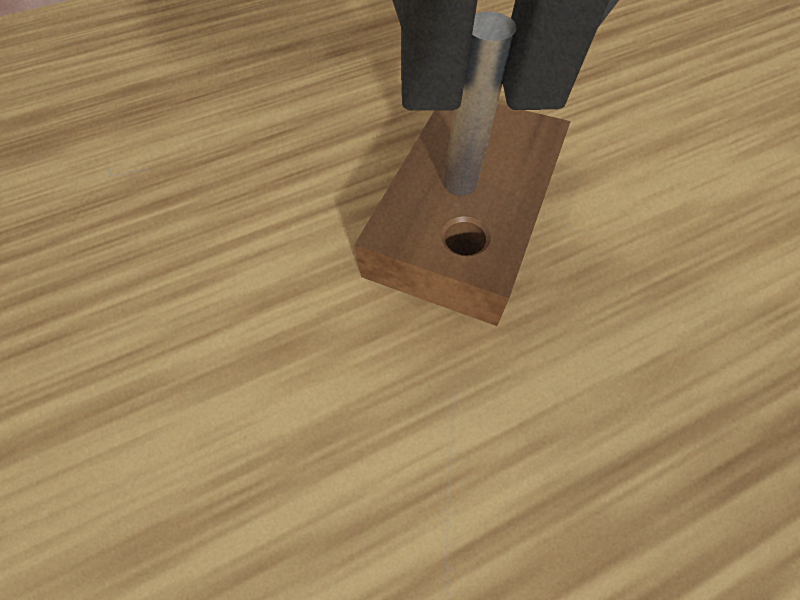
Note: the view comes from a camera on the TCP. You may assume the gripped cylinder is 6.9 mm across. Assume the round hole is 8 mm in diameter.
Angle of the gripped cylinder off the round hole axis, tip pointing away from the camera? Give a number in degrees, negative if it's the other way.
1

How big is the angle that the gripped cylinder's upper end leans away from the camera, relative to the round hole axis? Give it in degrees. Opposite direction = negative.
-1

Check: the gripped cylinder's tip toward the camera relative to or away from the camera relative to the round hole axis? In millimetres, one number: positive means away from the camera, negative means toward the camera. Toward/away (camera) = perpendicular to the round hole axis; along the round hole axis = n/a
13.1

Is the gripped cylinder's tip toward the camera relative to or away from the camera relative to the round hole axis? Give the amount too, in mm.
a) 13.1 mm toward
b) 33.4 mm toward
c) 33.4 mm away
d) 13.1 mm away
d
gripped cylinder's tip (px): [460, 182]
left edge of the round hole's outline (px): [444, 233]
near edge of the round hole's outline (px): [463, 252]
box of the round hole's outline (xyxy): [444, 219, 486, 253]
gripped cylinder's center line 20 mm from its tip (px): [477, 94]
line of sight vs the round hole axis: 38°
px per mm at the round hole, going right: 5.3
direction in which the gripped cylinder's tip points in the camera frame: [-0.01, 0.45, 0.89]
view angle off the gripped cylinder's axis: 44°
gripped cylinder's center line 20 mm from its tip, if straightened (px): [472, 91]
